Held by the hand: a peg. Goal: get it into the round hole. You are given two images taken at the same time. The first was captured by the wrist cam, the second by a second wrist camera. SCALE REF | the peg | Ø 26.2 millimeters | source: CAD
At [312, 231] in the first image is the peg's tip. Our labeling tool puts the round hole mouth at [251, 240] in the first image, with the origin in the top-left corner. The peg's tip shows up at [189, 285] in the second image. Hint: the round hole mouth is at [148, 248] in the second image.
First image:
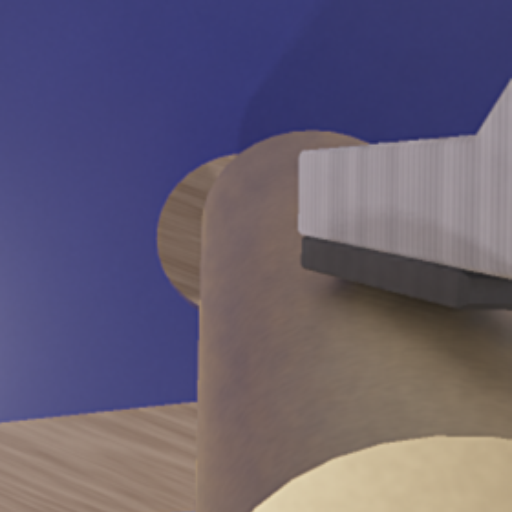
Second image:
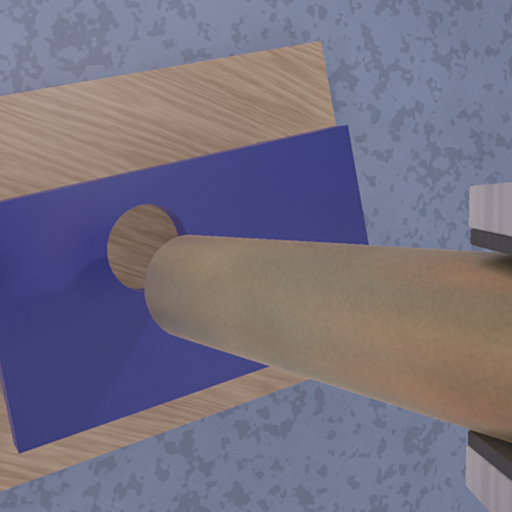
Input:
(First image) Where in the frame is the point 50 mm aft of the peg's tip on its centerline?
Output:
[348, 325]
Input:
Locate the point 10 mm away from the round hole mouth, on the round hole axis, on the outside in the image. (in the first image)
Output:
[261, 250]
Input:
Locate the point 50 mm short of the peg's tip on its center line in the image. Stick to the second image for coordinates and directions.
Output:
[326, 311]
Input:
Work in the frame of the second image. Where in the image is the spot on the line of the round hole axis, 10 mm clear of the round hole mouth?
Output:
[162, 251]
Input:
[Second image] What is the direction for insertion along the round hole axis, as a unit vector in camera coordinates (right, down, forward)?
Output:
[-0.33, 0.01, 0.94]
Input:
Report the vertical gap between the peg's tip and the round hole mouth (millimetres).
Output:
33.5 mm
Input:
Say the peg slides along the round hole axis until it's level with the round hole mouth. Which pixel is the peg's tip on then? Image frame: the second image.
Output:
[139, 268]
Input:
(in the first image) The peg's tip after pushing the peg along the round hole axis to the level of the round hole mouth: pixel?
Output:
[273, 202]
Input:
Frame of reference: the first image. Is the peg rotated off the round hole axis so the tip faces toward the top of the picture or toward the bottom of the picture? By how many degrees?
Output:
up, 3°
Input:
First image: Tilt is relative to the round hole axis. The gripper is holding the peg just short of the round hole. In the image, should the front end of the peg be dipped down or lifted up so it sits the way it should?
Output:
down
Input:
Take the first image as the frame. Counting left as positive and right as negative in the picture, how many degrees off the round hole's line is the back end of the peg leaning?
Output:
5°
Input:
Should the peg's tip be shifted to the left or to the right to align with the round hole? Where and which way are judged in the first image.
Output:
left
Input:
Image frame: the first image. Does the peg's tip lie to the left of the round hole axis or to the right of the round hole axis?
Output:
right
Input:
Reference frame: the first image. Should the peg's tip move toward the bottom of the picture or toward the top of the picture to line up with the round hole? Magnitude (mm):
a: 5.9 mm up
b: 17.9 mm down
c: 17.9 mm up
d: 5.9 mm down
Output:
d
